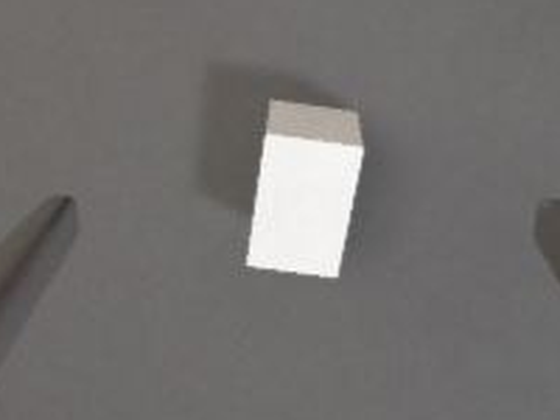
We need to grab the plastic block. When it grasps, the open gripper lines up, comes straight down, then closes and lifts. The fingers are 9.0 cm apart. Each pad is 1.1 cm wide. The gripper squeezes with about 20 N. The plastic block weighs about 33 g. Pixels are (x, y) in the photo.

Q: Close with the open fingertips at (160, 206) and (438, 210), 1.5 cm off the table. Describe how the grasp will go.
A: It's held firmly, and lifts cleanly.
